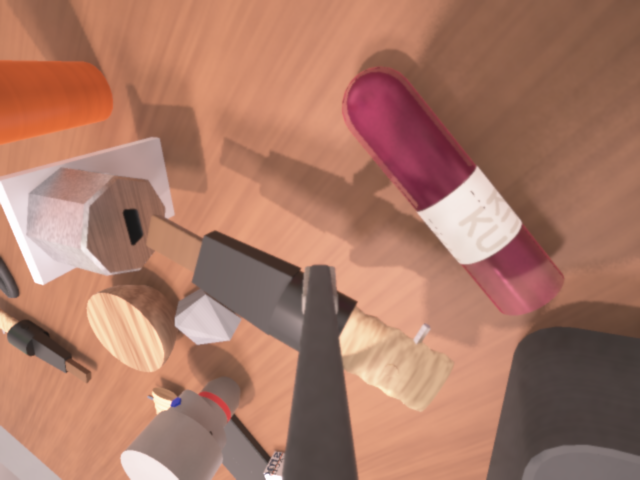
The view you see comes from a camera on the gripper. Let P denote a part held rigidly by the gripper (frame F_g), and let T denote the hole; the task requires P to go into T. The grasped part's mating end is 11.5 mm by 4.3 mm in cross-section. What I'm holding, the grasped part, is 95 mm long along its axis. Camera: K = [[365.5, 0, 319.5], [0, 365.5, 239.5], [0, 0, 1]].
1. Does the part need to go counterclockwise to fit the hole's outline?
Yes
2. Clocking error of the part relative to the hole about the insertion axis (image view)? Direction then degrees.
CW 9 deg
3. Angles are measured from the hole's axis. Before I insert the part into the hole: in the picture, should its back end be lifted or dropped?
Lifted
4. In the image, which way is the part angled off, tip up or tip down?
Tip up
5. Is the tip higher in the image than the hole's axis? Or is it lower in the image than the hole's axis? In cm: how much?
0.0 cm
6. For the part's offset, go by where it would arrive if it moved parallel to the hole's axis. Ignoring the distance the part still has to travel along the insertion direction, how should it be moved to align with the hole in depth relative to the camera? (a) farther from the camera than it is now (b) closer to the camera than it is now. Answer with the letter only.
a
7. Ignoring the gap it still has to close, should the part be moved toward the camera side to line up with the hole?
No
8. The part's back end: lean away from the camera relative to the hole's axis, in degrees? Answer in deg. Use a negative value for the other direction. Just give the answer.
10
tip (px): (153, 228)
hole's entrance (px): (133, 225)
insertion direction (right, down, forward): [-0.93, -0.17, 0.33]
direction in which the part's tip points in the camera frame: [-0.87, -0.45, 0.17]
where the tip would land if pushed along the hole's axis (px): (129, 223)
